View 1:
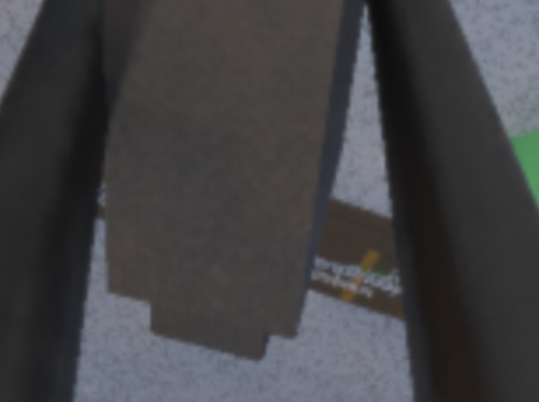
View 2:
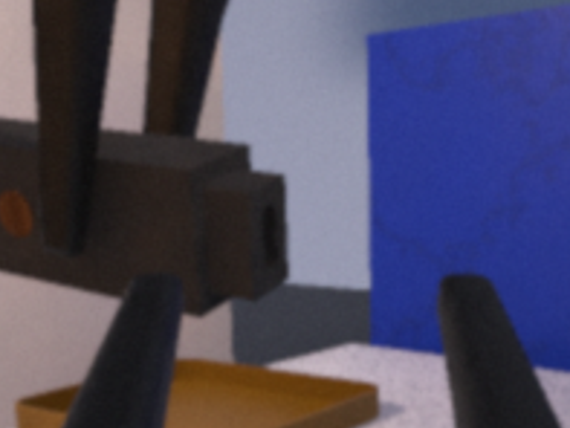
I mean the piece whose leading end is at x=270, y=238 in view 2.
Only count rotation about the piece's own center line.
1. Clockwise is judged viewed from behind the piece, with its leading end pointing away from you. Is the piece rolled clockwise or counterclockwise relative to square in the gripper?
clockwise
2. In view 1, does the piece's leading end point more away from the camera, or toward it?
away
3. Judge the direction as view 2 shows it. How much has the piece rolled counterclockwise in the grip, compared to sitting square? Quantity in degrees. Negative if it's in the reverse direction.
+13.2
